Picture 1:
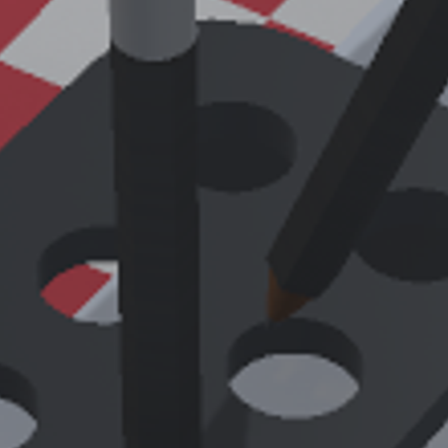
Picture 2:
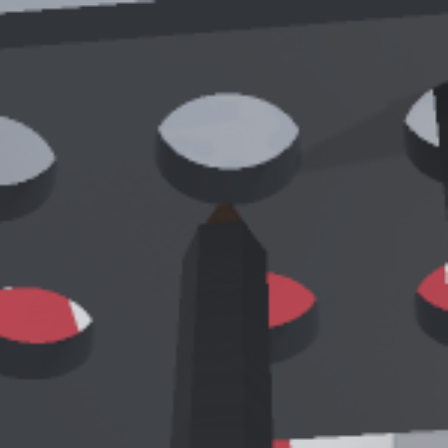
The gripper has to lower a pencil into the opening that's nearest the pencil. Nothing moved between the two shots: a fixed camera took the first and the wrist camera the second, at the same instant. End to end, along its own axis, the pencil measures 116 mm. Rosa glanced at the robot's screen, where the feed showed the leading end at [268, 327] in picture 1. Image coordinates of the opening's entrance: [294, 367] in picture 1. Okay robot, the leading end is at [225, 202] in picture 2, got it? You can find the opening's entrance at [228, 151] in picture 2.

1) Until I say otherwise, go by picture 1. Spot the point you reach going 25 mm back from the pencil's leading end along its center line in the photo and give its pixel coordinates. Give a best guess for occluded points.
[331, 213]

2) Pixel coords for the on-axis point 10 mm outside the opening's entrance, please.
[295, 305]

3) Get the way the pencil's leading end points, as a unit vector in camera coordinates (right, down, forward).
[-0.36, 0.39, 0.84]

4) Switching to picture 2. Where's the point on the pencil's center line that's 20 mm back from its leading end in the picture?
[224, 283]

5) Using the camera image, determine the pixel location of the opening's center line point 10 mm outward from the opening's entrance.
[227, 216]

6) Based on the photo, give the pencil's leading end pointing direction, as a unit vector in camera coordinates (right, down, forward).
[0.00, -0.38, 0.92]

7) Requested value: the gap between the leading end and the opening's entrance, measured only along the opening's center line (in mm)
3.5

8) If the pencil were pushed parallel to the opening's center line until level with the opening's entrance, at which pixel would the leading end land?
[225, 179]

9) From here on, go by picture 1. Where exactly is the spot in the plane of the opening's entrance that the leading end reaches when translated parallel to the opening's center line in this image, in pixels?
[268, 348]

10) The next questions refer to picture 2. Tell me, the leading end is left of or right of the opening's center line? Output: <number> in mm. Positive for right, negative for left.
-0.2

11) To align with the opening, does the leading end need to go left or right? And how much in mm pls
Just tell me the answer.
0.2 mm right

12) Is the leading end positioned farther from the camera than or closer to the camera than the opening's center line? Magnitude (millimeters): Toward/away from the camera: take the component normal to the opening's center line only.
4.2 mm farther

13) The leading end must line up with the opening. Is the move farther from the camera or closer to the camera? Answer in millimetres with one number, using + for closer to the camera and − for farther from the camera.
4.2

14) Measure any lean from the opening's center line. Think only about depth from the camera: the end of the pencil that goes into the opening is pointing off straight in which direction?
Away from the camera

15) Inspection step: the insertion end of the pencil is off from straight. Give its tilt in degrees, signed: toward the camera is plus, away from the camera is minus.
-21°

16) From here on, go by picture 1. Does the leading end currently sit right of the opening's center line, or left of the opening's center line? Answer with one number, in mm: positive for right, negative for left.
-3.0

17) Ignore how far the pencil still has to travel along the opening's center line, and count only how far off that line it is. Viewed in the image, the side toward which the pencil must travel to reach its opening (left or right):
Right
